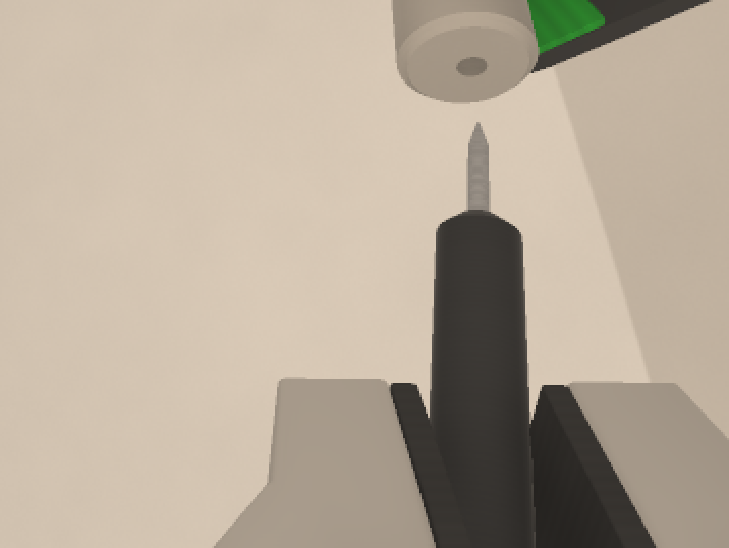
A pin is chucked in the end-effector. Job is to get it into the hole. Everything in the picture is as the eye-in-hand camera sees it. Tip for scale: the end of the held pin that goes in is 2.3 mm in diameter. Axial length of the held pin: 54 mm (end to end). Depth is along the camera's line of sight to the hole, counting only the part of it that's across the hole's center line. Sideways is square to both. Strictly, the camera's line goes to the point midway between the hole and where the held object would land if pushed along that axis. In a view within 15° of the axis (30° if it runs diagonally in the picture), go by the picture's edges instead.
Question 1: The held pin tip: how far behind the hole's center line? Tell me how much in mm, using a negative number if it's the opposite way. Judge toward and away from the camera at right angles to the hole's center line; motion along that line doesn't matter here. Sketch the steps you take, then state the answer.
Leading end at (478, 123), hole at (471, 67)
Gap along the axis ≈ 8.1 mm
Pushed straight in, it lands at (470, 73)
Its miss has a component of 6.7 px away from the viewer
Scale that way ≈ 5.07 px/mm
Offset = 6.7 / 5.07 = 1.3 mm
=> +1.3

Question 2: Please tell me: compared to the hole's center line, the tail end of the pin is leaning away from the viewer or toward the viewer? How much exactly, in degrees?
toward, 3°

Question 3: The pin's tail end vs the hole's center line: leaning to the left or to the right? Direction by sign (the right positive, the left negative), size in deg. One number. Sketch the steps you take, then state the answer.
Leading end at (478, 123)
30 mm back along its center line: (478, 354)
If it were straight, that would be at (515, 361)
The difference has a component of 35.5 px to the left
At about 10.79 px/mm, that's 35.5 / 10.79 = 3.3 mm
Its tail end leans asin(3.3 / 30) = 6° that way, so its leading end points to the right
=> -6

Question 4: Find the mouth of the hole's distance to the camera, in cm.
11.3 cm
